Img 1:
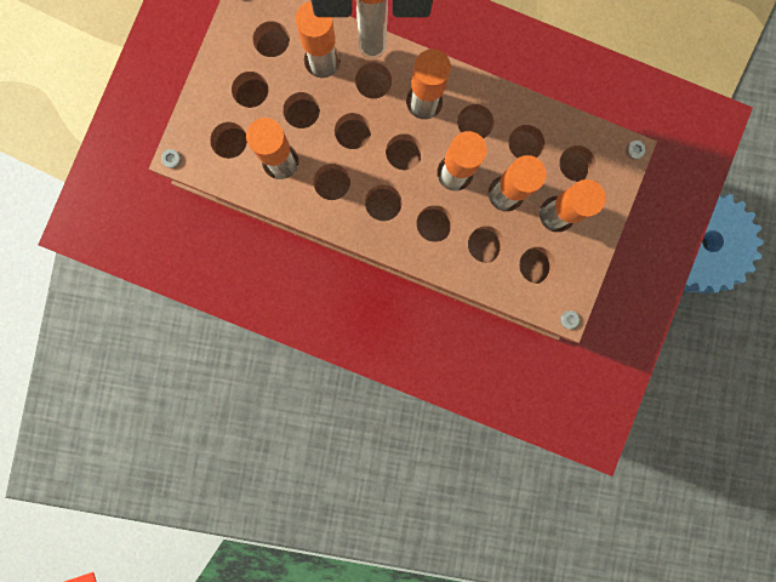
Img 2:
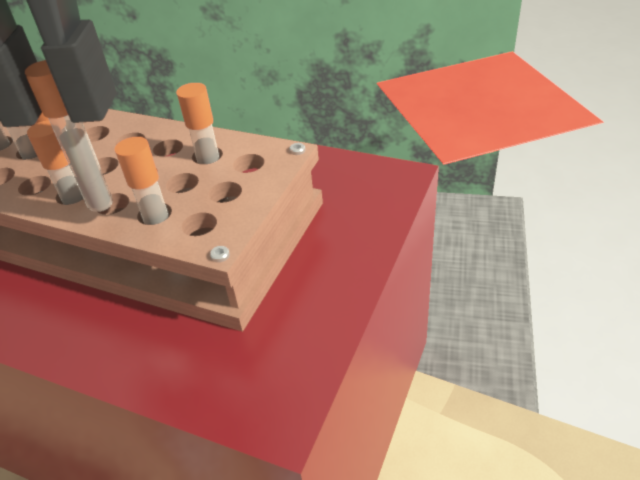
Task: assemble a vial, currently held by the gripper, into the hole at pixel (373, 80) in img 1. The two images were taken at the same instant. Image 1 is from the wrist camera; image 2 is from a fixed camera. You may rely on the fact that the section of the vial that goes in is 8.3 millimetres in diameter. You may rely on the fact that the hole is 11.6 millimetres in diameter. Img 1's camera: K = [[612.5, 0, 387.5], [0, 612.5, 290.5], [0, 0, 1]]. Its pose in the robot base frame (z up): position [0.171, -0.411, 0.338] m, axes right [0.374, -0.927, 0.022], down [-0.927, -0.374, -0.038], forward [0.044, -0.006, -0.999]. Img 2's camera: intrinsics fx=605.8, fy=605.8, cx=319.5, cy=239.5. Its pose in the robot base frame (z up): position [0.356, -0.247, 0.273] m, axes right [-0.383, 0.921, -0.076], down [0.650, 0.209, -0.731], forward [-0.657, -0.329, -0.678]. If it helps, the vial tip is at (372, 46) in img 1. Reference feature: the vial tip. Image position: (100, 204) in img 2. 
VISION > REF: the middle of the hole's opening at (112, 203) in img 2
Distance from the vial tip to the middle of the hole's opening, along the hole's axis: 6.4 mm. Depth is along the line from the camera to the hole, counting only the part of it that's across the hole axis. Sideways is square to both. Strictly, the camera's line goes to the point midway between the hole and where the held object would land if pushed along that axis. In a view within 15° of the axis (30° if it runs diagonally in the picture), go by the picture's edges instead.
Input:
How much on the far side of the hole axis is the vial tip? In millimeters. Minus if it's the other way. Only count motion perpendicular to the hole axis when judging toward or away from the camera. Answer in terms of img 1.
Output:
8.0
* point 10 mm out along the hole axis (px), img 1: (373, 67)
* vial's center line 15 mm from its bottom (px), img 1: (372, 23)
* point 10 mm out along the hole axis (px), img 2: (103, 180)
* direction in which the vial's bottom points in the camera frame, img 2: [0.08, 0.73, 0.68]
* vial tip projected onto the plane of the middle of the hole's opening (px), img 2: (106, 219)
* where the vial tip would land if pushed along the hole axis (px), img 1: (372, 55)
